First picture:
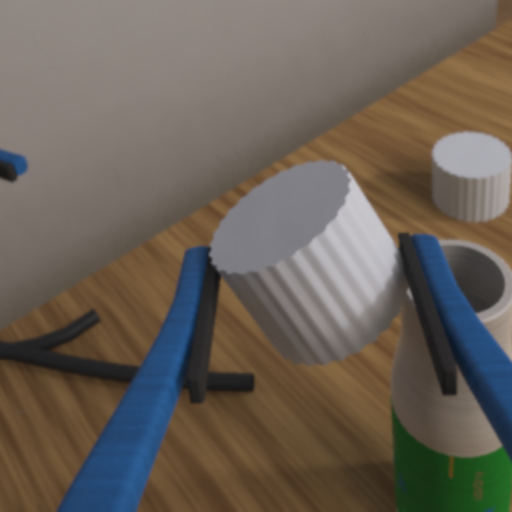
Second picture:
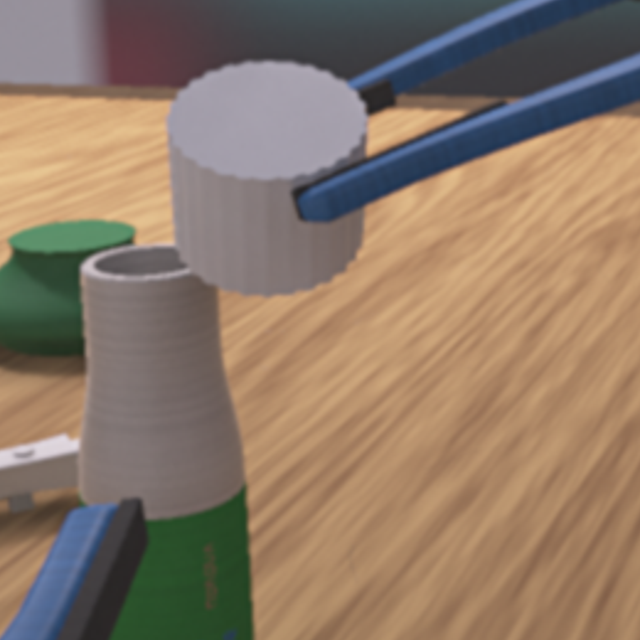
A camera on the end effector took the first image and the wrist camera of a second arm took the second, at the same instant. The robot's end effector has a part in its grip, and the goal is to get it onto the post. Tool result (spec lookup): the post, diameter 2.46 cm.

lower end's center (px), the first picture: [338, 301]
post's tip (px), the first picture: [456, 277]
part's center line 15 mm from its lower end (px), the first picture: [301, 247]
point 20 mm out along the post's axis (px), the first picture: [458, 210]
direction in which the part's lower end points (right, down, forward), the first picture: [0.54, 0.80, 0.26]
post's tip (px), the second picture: [149, 260]
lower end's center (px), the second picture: [269, 232]
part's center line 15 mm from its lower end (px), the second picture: [268, 162]
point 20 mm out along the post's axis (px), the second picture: [142, 153]
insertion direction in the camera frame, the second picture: [0.03, 0.98, 0.18]
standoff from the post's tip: 9.1 mm
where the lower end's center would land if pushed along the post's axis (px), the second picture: [271, 283]
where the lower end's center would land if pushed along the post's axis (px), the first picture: [341, 330]
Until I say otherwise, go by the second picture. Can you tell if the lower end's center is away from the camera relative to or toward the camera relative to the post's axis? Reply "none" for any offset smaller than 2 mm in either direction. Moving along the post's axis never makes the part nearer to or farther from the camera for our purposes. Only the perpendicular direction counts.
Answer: toward
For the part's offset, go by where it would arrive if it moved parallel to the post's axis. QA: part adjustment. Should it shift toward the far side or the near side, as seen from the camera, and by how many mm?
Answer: Far side, 20.2 mm
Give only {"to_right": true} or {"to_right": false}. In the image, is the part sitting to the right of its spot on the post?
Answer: {"to_right": true}
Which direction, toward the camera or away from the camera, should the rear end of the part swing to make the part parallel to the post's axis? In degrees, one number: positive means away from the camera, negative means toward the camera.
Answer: 26
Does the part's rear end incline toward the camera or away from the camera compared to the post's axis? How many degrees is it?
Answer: 26 deg toward
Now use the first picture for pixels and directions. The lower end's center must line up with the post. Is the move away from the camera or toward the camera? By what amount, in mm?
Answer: 15.7 mm away
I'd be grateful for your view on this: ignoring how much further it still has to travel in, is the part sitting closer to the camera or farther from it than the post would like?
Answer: closer
